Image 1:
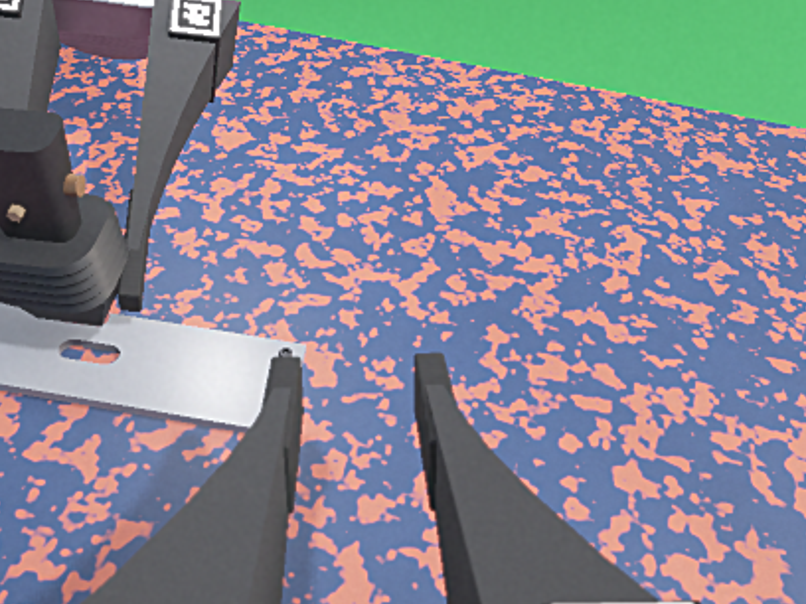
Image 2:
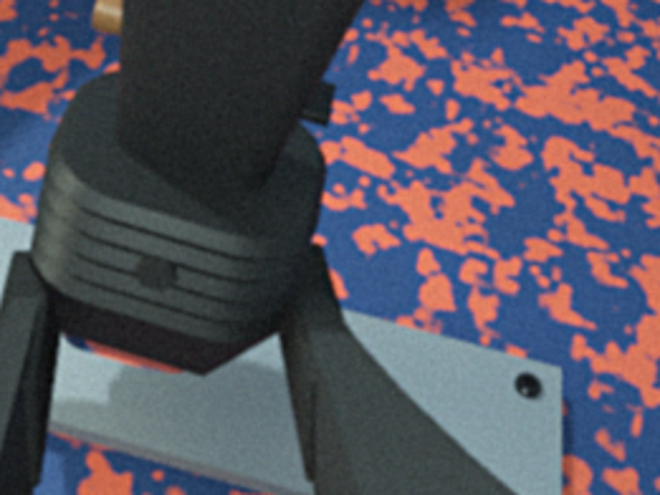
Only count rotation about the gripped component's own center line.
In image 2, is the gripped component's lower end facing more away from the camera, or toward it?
Away

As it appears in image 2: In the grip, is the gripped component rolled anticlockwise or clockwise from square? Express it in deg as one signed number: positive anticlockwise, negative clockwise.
-13
